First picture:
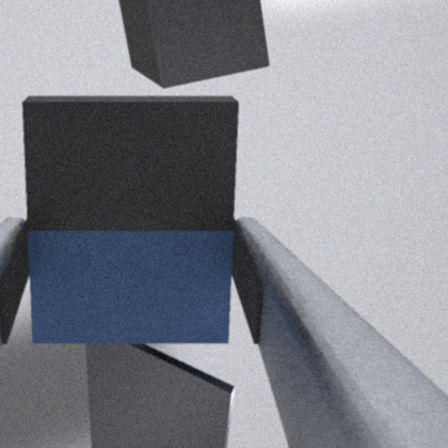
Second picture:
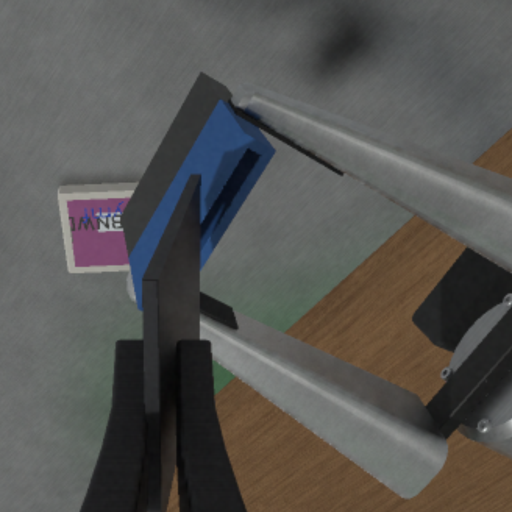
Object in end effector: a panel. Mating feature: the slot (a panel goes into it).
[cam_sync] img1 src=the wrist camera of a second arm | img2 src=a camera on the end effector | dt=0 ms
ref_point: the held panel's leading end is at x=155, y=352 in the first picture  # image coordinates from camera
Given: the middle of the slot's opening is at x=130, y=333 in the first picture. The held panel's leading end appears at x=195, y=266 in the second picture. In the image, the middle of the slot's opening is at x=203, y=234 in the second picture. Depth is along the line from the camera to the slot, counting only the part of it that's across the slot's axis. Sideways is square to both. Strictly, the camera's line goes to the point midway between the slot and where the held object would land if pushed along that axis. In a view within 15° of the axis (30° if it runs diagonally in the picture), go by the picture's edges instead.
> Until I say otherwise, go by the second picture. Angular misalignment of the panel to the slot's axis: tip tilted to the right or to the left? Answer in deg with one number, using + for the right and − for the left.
10
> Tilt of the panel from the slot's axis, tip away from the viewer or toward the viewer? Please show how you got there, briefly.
Tip at x=195, y=266
50 mm back along its center line: x=173, y=342
If it were straight, that would be at x=232, y=371
The difference has a component of 42.5 px toward the viewer
At about 4.08 px/mm, that's 42.5 / 4.08 = 10.4 mm
Its tail end leans asin(10.4 / 50) = 12° that way, so its tip points away from the viewer
Final answer: away
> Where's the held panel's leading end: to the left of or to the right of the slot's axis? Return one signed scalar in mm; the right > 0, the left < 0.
-5.0
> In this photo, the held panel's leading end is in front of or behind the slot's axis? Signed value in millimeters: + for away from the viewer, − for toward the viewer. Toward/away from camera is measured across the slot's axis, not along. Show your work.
The second picture: tip at x=195, y=266, slot at x=203, y=234
The first picture: tip at x=155, y=352, slot at x=130, y=333
Let g be the gap along the axis, d the offset away from the second picture's camera, and s the offset to the right in the second picture
s ≈ -5.0 mm
In the second picture it looks 6.8 mm out along the axis: 0.43 g + 0.9 d + 0.03 s = 6.8
In the first picture it looks 5.0 mm out along the axis: 0.84 g + 0.42 d + 0.35 s = 5.0
Solving: g = 5.5 mm, d = 5.1 mm
Final answer: 5.1
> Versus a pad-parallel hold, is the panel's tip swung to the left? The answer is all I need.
no
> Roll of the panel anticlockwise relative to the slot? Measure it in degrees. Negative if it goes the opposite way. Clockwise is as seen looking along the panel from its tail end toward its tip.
30
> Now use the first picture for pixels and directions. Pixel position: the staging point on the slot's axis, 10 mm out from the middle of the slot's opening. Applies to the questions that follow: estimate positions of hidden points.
x=130, y=364
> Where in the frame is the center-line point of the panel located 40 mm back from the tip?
x=152, y=437
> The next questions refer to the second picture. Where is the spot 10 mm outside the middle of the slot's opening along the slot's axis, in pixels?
x=210, y=249
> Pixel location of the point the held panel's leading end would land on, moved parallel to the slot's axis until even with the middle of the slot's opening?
x=192, y=257
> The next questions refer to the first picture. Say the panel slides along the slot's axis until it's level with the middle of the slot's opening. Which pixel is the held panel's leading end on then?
x=155, y=335
